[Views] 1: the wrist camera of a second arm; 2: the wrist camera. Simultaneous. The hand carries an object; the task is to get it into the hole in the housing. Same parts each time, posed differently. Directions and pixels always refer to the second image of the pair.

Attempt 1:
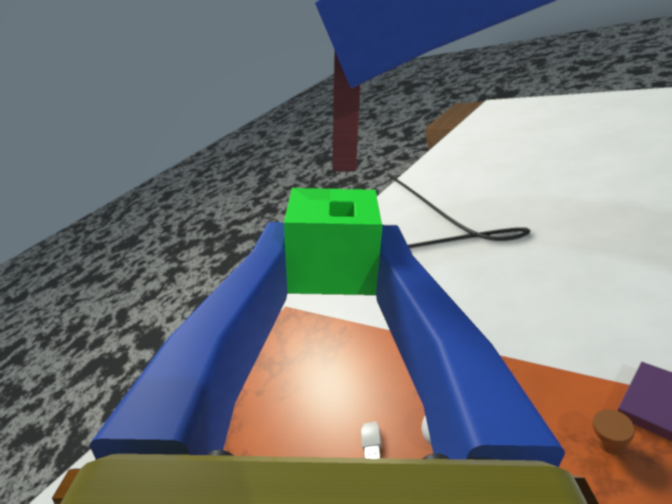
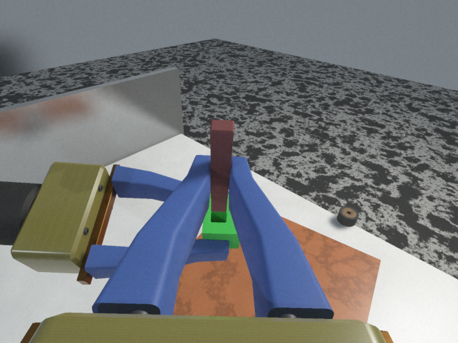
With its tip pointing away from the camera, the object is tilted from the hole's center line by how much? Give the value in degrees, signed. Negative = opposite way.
0
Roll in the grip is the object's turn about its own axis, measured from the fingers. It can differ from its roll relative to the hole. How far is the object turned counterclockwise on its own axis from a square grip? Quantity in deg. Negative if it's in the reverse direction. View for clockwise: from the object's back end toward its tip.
0
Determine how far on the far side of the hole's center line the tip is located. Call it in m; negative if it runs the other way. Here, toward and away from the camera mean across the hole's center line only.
0.0000
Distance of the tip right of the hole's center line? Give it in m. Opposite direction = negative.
0.0000
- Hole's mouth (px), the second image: (218, 216)
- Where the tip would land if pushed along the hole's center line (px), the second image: (218, 216)
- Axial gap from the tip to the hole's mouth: 0.0151 m

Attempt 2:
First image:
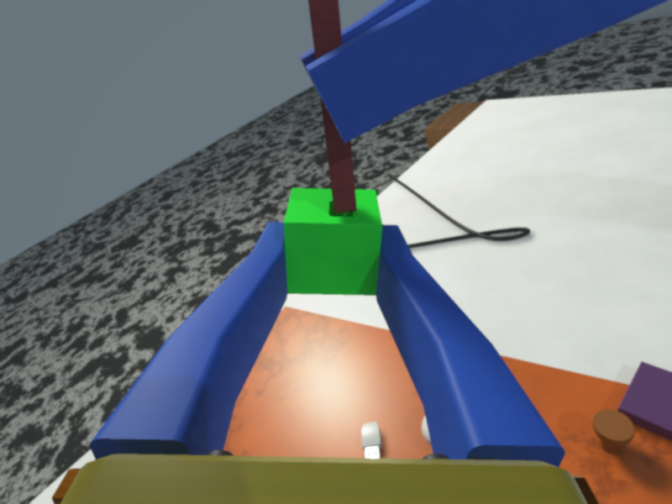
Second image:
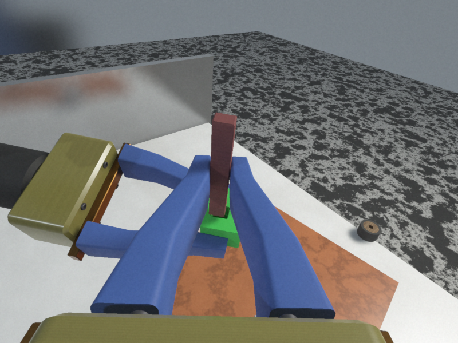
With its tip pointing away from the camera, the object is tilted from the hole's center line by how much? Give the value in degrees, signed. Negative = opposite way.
-7
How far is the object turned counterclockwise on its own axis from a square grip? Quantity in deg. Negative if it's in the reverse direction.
-9
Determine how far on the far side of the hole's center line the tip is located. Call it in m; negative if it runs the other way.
-0.0007
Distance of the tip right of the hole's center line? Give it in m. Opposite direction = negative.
-0.0018
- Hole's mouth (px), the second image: (220, 211)
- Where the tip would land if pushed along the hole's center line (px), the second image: (217, 212)
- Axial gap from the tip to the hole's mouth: 0.0017 m
